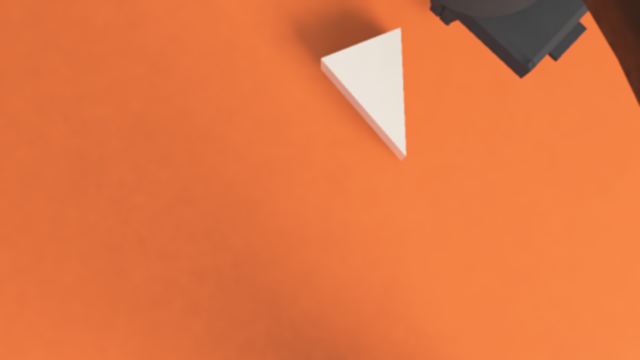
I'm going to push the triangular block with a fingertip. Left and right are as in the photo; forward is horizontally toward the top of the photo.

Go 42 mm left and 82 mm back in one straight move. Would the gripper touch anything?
Yes
